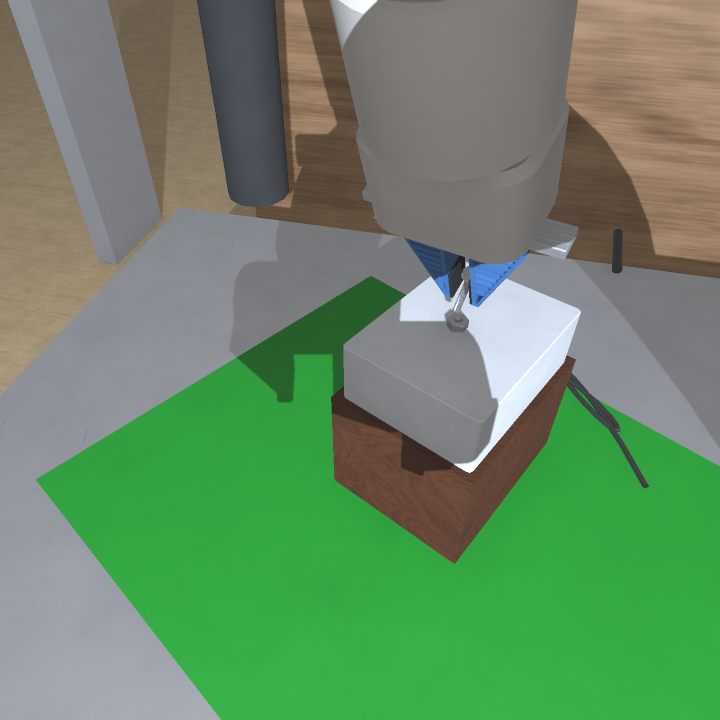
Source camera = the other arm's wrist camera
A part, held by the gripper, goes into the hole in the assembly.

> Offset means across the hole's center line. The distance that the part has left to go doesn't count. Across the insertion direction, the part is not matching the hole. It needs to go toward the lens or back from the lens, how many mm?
Back from the lens, 2.3 mm.

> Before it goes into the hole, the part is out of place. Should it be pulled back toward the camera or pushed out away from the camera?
Pushed out

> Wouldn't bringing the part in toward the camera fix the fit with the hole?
No

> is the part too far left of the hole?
yes

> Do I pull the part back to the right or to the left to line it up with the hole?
right

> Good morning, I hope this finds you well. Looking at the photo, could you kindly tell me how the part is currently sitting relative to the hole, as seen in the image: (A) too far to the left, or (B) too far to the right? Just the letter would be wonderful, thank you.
A

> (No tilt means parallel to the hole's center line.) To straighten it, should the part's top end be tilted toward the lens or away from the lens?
Away from the lens, 4 degrees.

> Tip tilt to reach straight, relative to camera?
4° toward the camera.

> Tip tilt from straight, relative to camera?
4° away from the camera.

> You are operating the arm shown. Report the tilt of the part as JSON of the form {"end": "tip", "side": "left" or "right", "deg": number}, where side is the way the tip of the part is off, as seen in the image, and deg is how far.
{"end": "tip", "side": "left", "deg": 11}

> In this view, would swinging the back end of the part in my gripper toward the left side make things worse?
No

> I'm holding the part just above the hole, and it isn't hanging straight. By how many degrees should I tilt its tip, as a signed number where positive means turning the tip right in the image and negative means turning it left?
11°
